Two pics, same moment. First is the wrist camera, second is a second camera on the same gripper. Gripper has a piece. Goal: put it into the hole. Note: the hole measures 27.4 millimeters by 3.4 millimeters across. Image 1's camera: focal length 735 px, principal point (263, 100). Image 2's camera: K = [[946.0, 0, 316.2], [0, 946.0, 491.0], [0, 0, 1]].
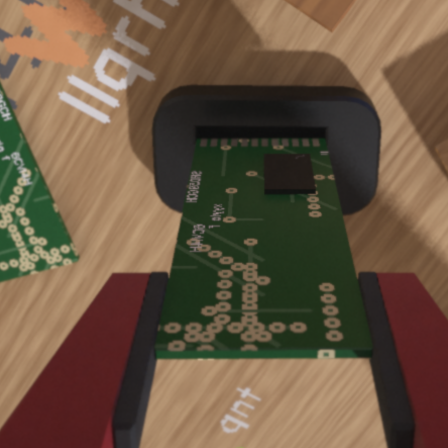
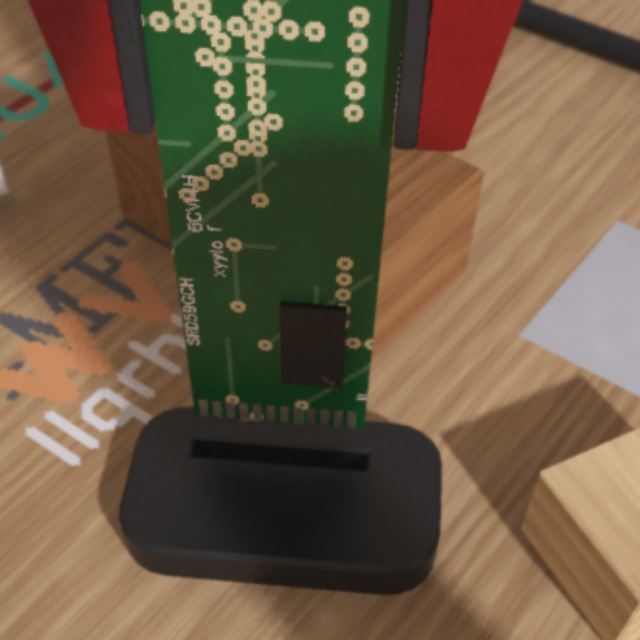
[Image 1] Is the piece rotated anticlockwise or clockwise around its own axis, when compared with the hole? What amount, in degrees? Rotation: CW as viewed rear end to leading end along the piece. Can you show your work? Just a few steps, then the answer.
Across its leading end, its midline runs from (197, 142) to (324, 141)
Matched to the hole, that would run from (197, 141) to (324, 142)
So it's rolled about 1° anticlockwise
Answer: Anticlockwise, 1 degree
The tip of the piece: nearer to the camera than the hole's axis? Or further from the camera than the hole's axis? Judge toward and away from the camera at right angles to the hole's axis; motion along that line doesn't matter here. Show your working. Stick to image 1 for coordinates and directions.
Image 1: leading end at (261, 142), hole at (260, 135)
Image 2: leading end at (279, 419), hole at (279, 453)
Let g be the gap along the axis, d the offset away from image 1's camera, and s the offset to the right in image 1
s ≈ 0.1 mm
In image 1 it looks 1.3 mm out along the axis: 0.39 g + 0.92 d = 1.3
In image 2 it looks 5.1 mm out along the axis: 0.6 g - 0.79 d - 0.12 s = 5.1
Solving: g = 6.7 mm, d = -1.4 mm
Answer: Nearer
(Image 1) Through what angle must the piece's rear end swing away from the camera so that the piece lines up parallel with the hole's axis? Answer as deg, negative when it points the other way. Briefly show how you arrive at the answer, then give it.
If it were straight, the piece would be seen about 23° from end-on
It's seen about 23° from end-on
Its rear end leans 23 - 23 = 0°
Answer: 0
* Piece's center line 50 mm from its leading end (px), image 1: (262, 284)
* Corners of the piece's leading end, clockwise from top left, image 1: (196, 138), (324, 138), (324, 145), (197, 146)
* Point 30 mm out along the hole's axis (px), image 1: (259, 204)
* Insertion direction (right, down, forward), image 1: [0.00, -0.34, 0.94]
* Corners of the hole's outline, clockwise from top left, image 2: (193, 437), (367, 451), (366, 469), (190, 454)
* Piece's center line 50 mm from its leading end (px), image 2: (274, 120)
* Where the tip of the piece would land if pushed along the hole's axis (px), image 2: (280, 446)
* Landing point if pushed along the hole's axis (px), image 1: (261, 129)
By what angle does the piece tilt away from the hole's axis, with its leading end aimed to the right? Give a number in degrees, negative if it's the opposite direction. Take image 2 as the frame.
-1
